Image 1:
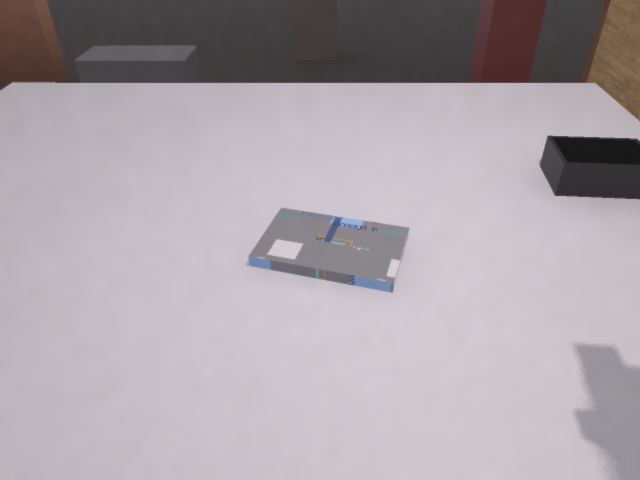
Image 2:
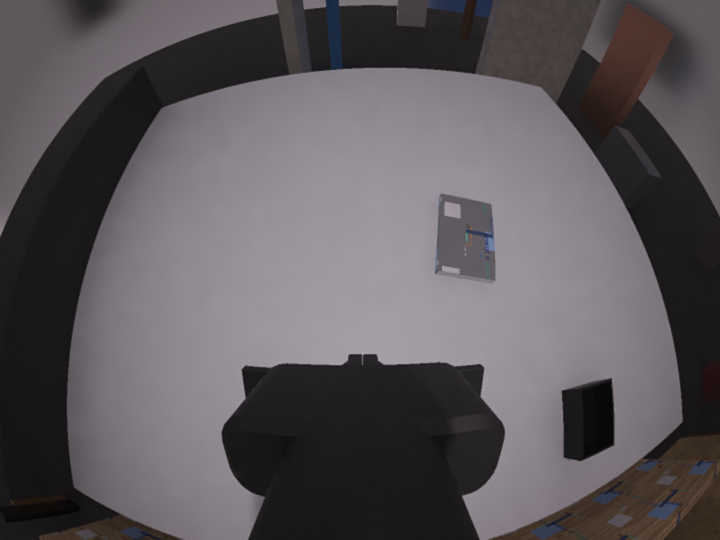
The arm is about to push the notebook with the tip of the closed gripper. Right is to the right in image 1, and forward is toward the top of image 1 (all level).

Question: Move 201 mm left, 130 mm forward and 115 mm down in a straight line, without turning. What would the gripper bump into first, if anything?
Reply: Nothing
